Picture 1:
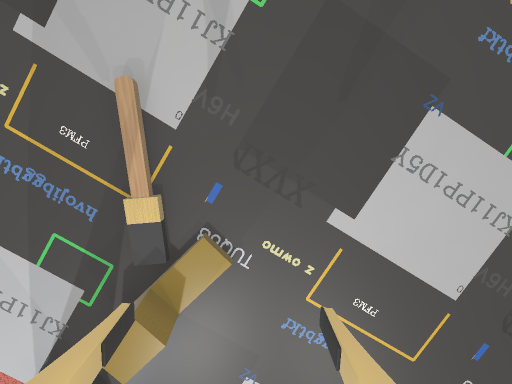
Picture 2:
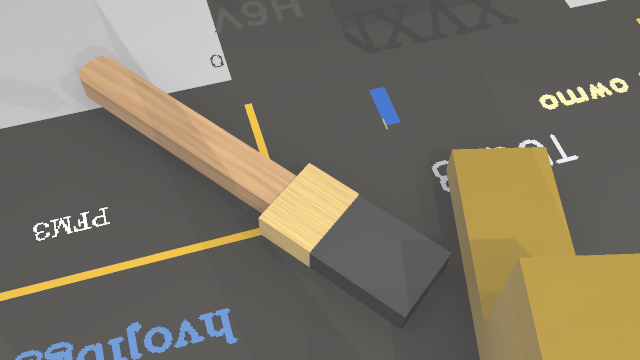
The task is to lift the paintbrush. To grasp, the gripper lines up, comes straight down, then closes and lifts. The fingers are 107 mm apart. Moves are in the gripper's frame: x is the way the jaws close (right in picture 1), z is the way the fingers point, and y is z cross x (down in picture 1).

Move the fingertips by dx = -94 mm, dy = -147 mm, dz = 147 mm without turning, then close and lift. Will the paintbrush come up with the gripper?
Yes

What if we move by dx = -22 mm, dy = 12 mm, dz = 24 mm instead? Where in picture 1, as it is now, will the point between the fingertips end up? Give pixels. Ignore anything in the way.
(197, 309)

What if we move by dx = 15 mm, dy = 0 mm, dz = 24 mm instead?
(253, 293)
